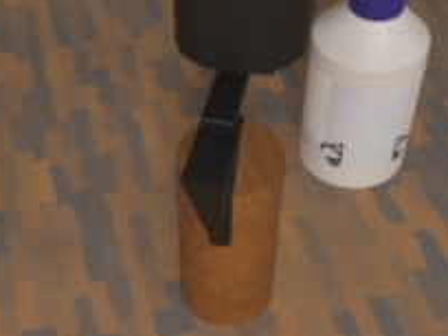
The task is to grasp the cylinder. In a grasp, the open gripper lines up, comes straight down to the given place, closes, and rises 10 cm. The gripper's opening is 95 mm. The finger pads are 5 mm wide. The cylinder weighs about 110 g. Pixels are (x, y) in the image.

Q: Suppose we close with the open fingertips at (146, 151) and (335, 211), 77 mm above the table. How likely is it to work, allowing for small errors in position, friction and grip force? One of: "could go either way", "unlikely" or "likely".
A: likely
